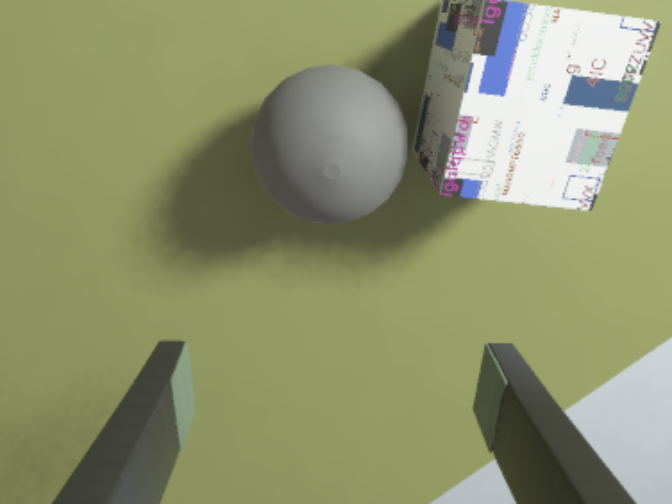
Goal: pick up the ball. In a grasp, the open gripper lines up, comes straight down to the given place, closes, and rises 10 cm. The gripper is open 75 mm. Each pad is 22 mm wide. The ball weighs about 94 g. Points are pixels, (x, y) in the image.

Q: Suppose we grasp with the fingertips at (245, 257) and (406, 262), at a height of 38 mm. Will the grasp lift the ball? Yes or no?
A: No
